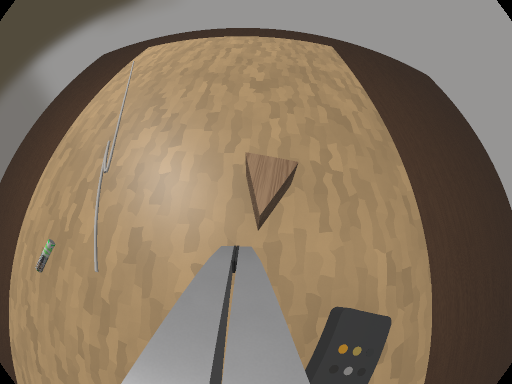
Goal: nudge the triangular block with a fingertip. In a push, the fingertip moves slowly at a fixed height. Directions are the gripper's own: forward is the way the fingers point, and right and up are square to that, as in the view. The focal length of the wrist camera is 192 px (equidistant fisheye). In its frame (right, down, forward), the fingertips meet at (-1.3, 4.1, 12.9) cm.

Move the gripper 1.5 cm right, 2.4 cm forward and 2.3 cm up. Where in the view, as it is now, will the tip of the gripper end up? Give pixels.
(258, 208)

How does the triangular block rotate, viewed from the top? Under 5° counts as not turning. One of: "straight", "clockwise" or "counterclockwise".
counterclockwise

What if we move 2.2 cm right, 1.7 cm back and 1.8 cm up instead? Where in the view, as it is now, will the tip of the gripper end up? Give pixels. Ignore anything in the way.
(271, 242)

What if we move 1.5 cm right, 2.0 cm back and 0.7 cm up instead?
(260, 261)

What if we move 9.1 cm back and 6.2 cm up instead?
(178, 248)
